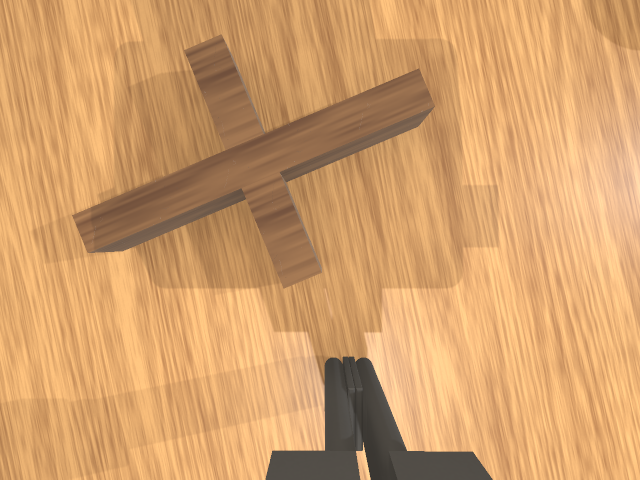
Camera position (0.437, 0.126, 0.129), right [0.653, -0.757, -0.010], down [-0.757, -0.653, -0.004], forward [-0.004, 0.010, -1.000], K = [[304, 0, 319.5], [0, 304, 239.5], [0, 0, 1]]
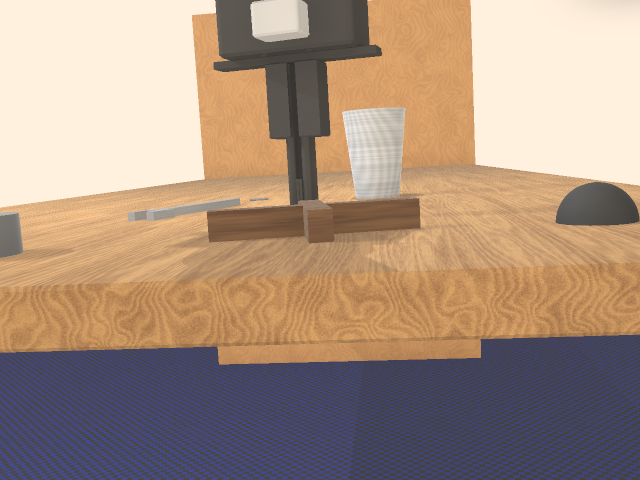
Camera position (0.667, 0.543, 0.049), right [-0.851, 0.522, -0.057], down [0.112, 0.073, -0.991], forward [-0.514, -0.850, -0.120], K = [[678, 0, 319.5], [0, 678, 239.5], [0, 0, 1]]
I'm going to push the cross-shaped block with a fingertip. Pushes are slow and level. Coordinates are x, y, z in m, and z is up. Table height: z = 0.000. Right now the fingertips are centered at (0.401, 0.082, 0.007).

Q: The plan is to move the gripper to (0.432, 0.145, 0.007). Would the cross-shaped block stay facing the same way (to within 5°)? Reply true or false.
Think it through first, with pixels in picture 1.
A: The push goes from (348, 380) to (279, 219).
In picture 1, it goes mostly up.
The center of mass is at (258, 167).
The push's line passes through the center of mass.
Pushing up, through the center of mass, slides it with almost no turn.
Answer: true

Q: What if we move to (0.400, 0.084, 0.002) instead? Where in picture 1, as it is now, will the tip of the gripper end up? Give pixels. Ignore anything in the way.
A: (342, 375)

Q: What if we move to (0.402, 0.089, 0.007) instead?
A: (336, 367)

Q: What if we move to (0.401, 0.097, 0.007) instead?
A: (320, 356)

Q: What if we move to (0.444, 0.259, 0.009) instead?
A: (83, 9)
